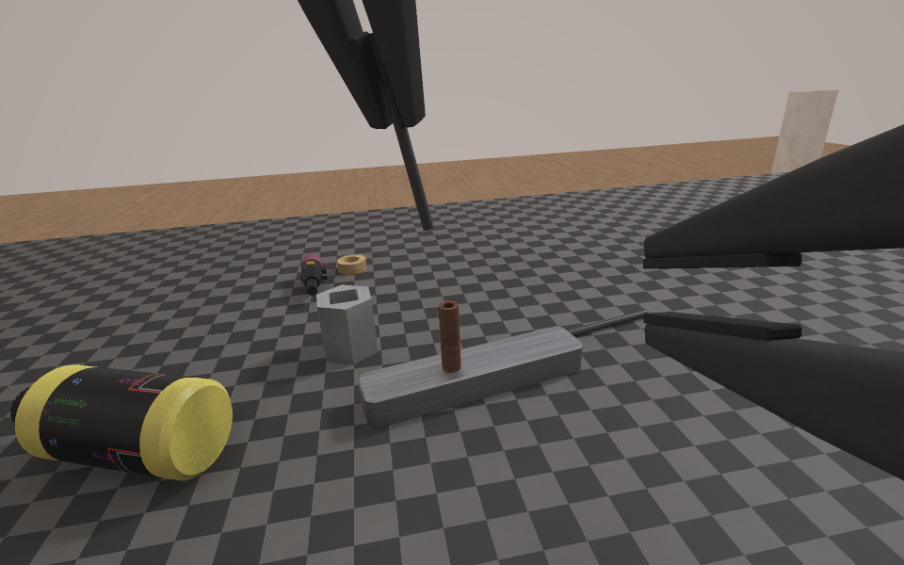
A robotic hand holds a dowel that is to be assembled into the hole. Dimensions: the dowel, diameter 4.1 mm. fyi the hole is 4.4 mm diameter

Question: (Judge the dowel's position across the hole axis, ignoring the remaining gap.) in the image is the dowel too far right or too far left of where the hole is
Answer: too far left

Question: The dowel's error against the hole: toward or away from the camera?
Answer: Away

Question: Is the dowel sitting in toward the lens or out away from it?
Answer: out

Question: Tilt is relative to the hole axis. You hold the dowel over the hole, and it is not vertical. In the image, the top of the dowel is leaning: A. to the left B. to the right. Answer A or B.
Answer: A

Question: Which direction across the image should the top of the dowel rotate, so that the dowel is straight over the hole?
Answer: Right
